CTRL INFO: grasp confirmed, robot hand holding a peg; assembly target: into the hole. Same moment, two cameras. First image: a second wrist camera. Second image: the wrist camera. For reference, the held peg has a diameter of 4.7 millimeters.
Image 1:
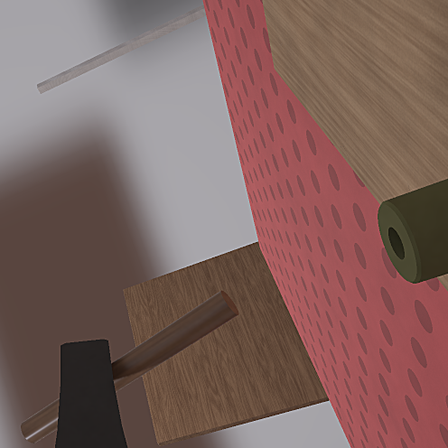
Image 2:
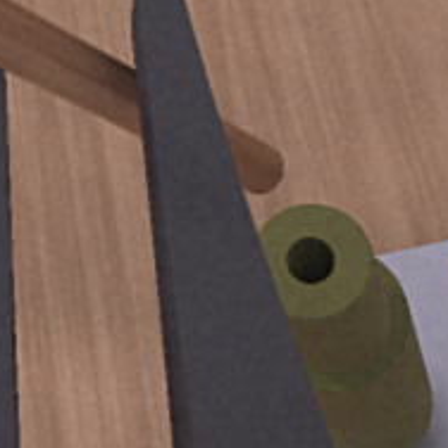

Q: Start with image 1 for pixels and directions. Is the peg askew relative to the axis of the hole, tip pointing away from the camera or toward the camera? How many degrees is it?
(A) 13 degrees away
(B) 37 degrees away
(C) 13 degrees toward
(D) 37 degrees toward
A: C
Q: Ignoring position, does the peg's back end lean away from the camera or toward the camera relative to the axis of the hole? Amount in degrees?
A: Away, 13 degrees
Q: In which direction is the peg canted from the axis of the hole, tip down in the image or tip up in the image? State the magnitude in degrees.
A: Up, 15 degrees
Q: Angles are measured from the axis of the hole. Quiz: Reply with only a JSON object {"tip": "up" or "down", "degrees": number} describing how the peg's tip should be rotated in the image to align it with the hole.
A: {"tip": "down", "degrees": 15}
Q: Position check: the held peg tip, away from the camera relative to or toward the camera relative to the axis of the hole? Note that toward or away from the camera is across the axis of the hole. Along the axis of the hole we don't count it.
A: Away
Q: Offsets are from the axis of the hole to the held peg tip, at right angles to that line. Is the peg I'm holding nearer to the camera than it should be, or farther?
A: It's farther than it should be.
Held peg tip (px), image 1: (229, 302)
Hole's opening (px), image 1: (396, 243)
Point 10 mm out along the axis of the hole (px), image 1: (324, 267)
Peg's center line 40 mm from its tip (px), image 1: (48, 419)
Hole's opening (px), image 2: (310, 260)
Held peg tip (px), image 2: (260, 169)
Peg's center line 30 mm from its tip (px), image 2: (68, 67)
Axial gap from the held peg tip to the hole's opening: 24.3 mm
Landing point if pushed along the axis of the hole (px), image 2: (300, 261)
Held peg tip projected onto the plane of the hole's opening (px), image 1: (395, 247)
